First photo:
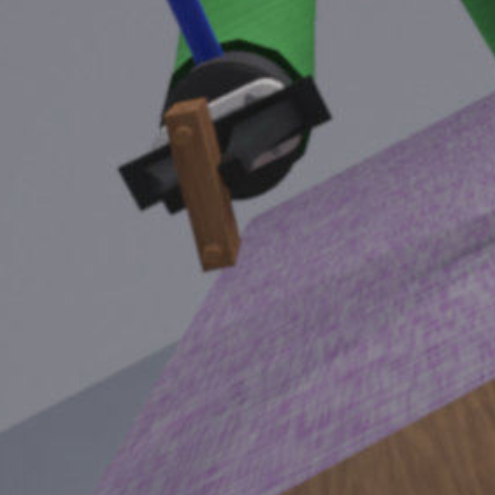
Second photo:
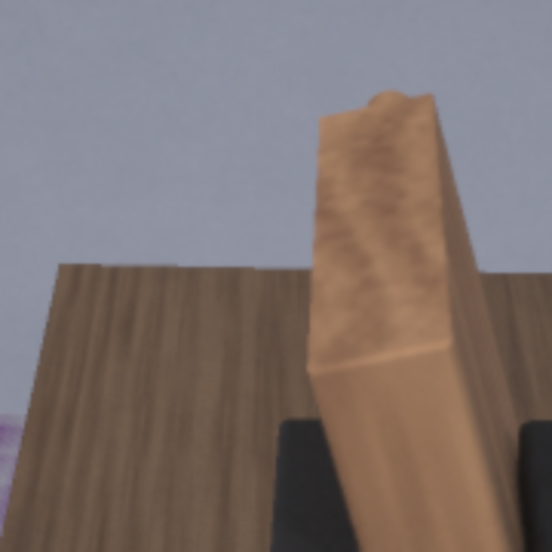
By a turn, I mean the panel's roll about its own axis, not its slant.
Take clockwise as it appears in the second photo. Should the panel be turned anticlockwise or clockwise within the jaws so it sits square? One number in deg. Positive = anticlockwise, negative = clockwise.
-14

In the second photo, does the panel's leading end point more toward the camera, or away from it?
away

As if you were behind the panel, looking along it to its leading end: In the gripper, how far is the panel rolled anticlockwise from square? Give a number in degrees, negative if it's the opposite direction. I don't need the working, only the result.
14

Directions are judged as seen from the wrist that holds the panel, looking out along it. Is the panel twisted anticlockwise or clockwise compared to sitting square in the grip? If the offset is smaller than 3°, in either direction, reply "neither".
anticlockwise
